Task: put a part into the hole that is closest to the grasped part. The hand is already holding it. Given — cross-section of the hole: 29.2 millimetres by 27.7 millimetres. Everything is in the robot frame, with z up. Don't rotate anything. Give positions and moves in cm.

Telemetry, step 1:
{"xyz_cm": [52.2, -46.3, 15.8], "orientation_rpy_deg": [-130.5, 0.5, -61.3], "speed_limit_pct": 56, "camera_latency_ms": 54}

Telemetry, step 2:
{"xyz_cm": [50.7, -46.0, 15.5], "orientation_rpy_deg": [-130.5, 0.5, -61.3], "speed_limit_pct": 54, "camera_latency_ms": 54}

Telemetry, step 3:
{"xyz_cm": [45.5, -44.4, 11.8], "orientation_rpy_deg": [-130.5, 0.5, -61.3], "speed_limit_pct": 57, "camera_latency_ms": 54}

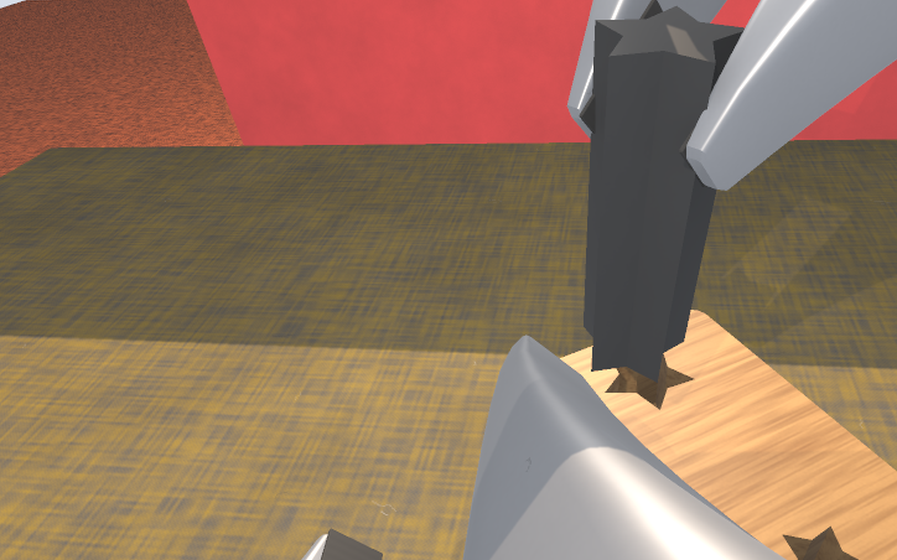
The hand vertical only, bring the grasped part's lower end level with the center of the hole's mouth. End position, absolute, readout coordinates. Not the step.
[45.5, -44.4, 8.6]

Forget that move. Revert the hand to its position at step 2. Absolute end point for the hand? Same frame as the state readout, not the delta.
[50.7, -46.0, 15.5]
